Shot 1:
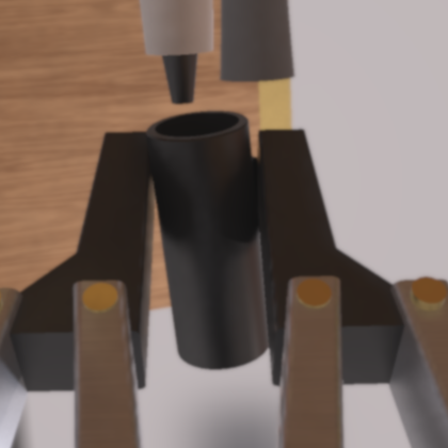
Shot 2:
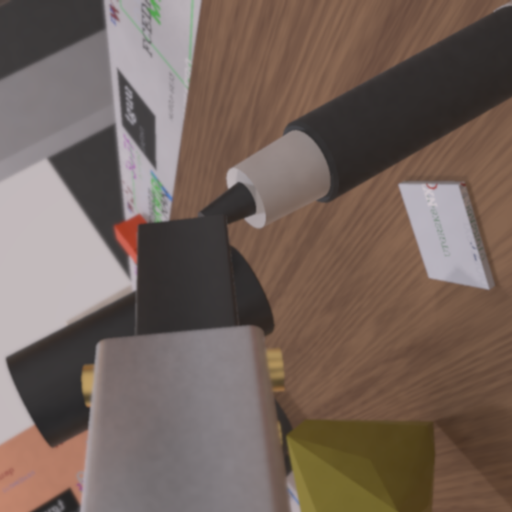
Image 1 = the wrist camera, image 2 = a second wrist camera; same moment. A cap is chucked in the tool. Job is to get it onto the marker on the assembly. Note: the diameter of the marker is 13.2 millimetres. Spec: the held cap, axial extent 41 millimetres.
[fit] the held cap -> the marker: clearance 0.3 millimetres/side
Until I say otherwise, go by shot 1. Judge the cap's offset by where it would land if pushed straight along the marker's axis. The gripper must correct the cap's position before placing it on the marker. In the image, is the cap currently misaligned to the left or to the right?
To the right

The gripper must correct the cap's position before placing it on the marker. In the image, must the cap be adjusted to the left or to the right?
To the left

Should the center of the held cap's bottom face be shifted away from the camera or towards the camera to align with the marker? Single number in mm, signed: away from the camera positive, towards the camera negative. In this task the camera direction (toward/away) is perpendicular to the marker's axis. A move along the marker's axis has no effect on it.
15.6

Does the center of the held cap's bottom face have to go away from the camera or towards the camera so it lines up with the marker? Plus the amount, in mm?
away, 15.6 mm

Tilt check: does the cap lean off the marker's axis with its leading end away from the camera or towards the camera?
towards

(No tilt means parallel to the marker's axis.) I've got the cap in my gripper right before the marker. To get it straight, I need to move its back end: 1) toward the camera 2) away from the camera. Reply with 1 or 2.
1

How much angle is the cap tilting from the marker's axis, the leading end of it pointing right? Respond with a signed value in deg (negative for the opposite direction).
-3.6

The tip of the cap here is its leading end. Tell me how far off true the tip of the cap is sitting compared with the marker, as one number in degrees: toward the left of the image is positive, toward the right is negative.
3.6°
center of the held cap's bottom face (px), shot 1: (197,124)
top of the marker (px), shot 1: (182,102)
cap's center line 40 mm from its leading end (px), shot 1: (223,339)
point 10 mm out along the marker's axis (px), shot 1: (186,157)
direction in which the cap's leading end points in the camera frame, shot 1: [-0.11, -0.94, -0.34]
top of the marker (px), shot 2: (203,222)
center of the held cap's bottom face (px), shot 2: (249,288)
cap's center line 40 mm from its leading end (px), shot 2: (34,399)
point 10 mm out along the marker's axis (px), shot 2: (156,248)
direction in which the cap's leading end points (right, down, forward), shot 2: [0.89, -0.46, 0.06]
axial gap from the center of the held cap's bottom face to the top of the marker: 1.4 mm
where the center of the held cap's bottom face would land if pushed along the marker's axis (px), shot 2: (256,284)
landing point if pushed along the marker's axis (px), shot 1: (196,115)
